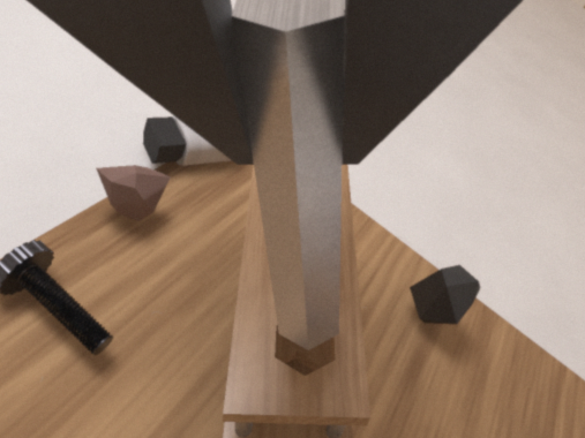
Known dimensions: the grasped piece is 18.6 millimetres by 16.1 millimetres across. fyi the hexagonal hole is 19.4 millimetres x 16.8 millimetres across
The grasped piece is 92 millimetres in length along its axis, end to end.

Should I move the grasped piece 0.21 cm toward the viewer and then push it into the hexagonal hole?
Not yet. Tilt the grasped piece's rear end 8.6° to the right and 3.6° away from the viewer, pivoting on its tip. Then make that move, and guide it straight in.
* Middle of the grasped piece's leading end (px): [309, 317]
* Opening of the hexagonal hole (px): [305, 342]
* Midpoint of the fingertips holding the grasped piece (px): [298, 154]
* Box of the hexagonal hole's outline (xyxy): [274, 313, 334, 374]
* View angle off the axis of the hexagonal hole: 29.4°
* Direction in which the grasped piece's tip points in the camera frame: [0.00, 0.73, 0.68]
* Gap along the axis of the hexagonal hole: 0.93 cm
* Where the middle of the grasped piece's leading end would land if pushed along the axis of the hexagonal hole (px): [305, 335]
